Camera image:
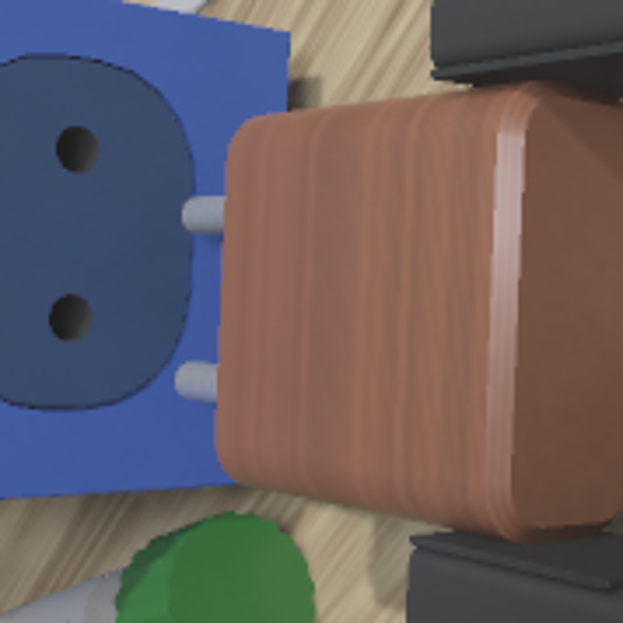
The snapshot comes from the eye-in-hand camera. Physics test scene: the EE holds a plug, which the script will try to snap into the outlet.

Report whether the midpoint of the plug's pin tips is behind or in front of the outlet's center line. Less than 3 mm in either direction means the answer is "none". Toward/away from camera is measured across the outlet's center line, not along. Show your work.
Tip at (192, 298), outlet at (74, 233)
Gap along the axis ≈ 5.1 mm
Pushed straight in, it lands at (169, 297)
Its miss has a component of 95.4 px away from the viewer
Scale that way ≈ 7.67 px/mm
Offset = 95.4 / 7.67 = 12.4 mm
So: Behind
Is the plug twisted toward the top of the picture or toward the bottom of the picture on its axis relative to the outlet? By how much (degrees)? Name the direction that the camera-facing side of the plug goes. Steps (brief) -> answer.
Across its tip, its midline runs from (188, 398) to (196, 197)
Matched to the outlet, that would run from (188, 398) to (196, 197)
So it's rolled about 0°
So: 0°
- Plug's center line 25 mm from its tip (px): (324, 303)
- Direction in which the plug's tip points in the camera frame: [-0.65, -0.02, 0.76]
